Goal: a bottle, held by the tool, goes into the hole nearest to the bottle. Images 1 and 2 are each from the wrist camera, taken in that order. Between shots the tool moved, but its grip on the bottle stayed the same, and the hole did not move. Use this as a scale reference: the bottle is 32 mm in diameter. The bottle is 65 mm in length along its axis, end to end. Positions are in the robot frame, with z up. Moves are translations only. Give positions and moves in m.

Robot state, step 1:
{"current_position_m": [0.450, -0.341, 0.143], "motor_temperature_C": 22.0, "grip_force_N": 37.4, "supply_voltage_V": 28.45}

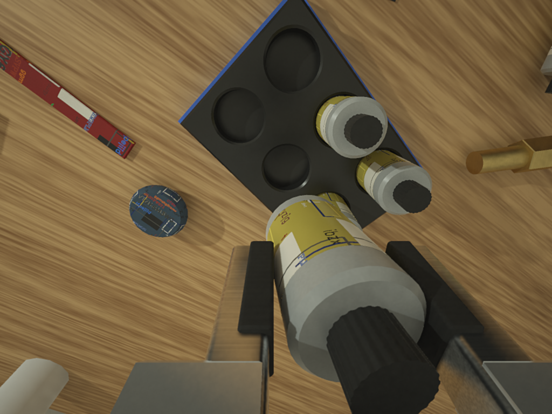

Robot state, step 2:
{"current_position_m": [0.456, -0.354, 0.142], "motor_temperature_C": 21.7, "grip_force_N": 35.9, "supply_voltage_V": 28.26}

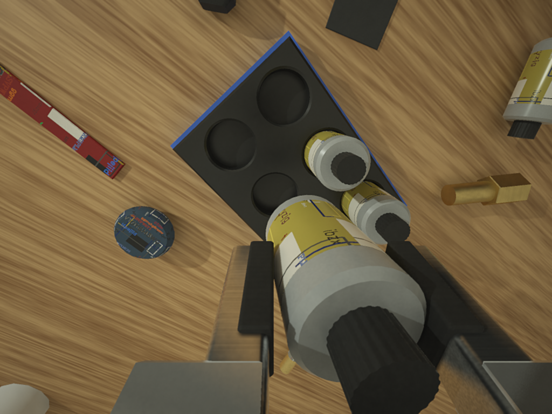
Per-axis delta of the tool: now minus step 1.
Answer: [0.006, -0.013, -0.001]
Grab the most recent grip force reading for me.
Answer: 35.9 N
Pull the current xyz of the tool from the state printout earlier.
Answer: [0.456, -0.354, 0.142]
